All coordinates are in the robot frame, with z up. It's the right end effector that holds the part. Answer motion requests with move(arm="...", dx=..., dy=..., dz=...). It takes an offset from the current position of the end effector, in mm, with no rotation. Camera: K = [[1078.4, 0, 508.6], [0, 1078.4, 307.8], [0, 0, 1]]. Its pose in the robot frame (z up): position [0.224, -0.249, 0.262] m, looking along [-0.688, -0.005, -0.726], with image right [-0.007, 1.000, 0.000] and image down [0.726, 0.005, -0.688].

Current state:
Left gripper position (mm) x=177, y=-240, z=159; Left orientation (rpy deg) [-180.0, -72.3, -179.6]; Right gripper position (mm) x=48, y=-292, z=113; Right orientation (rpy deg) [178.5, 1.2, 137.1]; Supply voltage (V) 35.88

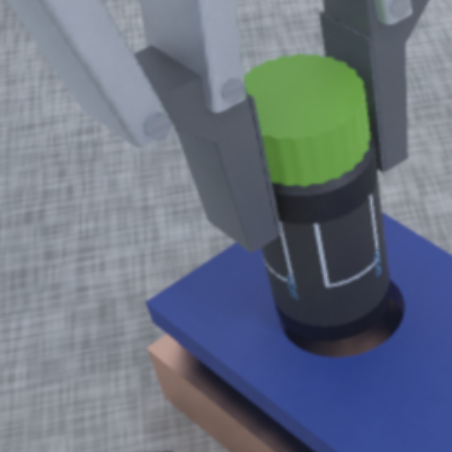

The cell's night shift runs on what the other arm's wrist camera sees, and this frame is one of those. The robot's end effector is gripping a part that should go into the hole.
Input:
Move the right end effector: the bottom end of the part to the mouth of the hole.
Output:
move(arm="right", dx=2, dy=2, dz=-1)
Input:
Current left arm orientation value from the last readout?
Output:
[-180.0, -72.3, -179.6]
